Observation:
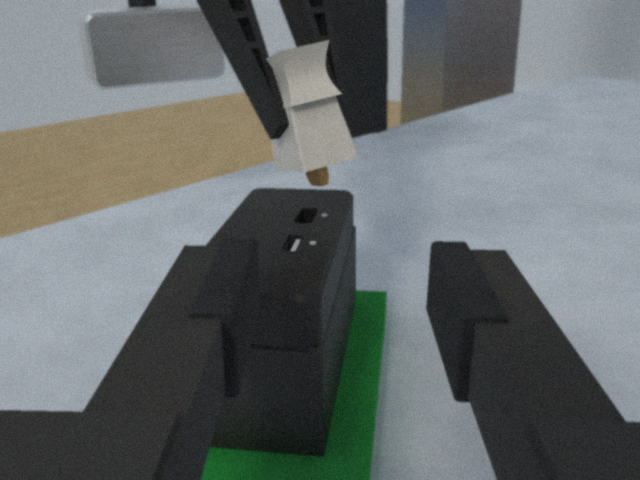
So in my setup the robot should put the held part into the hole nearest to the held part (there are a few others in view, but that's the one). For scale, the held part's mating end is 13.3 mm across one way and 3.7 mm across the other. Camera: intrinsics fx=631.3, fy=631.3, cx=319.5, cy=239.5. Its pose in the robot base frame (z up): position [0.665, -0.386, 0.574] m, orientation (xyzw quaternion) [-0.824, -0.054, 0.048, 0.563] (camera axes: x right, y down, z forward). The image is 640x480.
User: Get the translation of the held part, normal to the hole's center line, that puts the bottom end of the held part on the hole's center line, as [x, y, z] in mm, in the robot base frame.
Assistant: [-5.1, 3.3, 0.0]

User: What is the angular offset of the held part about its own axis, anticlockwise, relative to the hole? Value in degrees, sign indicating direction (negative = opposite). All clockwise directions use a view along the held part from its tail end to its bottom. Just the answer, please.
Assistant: 29

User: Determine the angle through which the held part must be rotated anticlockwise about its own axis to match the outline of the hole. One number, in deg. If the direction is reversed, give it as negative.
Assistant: -29

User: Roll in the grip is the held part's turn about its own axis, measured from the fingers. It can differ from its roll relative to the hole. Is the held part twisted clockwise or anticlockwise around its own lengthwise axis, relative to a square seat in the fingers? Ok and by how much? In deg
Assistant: clockwise, 8 deg

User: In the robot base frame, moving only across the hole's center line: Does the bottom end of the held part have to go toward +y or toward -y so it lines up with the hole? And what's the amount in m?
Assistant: +y, 0.003 m

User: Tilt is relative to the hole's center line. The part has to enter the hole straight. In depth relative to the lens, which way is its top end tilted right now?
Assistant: Away from the lens

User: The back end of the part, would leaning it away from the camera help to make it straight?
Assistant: No

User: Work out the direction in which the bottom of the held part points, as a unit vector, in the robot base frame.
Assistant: [0.24, -0.12, -0.96]

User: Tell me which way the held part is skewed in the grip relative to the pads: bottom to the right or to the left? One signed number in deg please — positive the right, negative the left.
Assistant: 6

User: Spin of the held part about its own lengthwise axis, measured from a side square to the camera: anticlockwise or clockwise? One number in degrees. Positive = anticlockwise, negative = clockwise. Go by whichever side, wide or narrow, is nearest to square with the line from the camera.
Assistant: 18

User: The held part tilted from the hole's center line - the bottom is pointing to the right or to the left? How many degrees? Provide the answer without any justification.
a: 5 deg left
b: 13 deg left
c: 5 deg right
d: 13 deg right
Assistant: d

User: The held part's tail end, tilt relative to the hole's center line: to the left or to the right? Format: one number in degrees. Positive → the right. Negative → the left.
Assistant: -13

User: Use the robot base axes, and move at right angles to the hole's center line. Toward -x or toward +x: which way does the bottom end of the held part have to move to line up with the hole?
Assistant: -x

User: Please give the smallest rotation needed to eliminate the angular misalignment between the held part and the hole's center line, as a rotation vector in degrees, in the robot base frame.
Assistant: [7, 14, 0]

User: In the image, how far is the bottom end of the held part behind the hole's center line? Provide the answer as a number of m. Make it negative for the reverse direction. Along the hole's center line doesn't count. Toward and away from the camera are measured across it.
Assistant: -0.004

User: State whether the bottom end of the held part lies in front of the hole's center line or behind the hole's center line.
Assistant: in front

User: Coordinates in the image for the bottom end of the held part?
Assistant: (319, 184)

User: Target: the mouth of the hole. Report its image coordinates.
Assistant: (306, 215)

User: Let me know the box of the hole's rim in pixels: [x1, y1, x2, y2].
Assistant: [293, 207, 318, 223]

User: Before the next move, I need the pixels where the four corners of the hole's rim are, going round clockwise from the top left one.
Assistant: (301, 207), (318, 208), (311, 223), (293, 222)

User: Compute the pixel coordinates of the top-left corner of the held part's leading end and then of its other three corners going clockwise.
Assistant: (310, 185), (318, 182), (329, 184), (320, 186)

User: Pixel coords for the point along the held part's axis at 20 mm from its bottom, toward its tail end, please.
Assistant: (304, 122)

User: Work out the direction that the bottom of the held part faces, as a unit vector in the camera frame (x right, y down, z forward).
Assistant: [0.24, 0.95, 0.21]

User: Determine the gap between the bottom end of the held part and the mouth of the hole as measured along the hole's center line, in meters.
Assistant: 0.011 m

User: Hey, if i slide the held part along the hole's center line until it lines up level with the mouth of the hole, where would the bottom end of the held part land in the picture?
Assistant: (320, 218)
